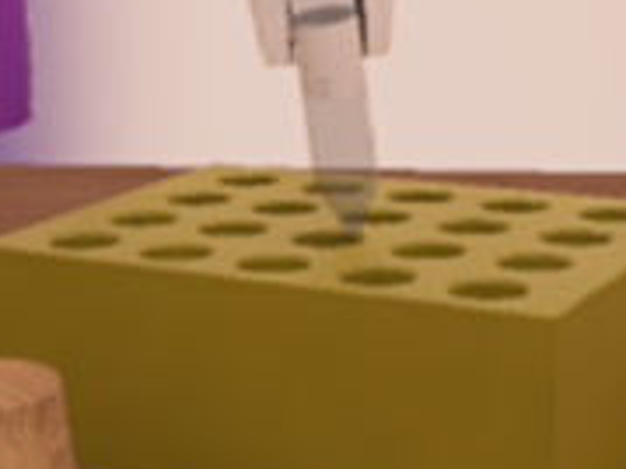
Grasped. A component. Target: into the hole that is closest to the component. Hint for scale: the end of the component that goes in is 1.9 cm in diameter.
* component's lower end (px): [353, 231]
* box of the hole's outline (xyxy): [292, 230, 363, 247]
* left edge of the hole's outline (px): [292, 239]
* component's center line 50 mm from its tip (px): [332, 76]
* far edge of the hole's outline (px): [327, 230]
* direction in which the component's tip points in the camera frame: [0.15, 0.92, 0.36]
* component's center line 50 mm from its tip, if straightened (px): [351, 67]
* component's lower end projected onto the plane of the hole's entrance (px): [353, 234]

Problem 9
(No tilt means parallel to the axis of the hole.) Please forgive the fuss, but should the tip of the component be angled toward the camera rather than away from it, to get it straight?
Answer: Yes

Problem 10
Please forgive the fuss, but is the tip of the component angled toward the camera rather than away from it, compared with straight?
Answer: No

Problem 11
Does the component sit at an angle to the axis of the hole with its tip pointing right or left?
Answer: right

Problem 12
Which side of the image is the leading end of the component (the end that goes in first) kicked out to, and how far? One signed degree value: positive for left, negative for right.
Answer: -7°

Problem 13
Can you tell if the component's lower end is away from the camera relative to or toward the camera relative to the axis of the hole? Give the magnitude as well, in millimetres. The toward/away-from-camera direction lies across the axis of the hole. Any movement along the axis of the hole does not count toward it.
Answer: Hard to tell from this view: probably between 10.0 mm toward and 9.0 mm away. I'd look again from closer, or from another side.

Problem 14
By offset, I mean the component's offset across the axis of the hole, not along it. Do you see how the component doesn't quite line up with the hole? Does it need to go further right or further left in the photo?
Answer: It needs to go further left.

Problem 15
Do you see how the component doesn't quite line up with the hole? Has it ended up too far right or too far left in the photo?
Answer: It's ended up too far right.
